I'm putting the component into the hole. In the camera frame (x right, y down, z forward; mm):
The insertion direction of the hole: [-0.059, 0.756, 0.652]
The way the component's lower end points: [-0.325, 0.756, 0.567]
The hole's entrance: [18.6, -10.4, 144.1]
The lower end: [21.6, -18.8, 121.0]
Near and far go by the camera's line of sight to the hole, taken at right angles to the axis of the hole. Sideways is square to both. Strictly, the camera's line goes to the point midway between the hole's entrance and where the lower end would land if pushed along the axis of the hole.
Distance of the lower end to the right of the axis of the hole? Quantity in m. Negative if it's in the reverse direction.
0.004

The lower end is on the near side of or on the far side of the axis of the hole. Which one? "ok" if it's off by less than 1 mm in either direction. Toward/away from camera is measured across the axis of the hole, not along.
Near side

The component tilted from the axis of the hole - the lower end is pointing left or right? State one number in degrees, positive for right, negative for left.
-14

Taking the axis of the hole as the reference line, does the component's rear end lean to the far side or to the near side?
Far side
